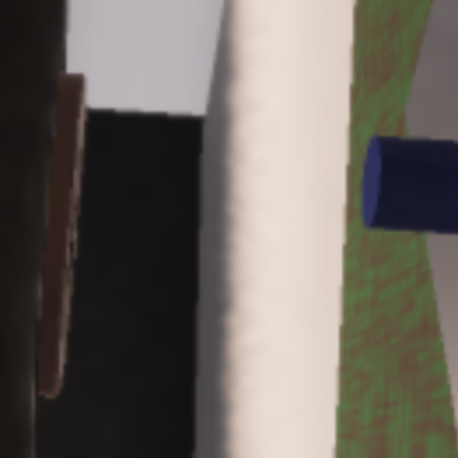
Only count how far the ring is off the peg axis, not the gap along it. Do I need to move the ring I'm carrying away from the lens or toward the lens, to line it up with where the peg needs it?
I need to move it away from the lens.
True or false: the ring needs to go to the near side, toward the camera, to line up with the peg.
False
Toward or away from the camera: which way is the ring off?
Toward the camera
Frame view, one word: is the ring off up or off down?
down
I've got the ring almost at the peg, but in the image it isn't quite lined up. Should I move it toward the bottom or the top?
top
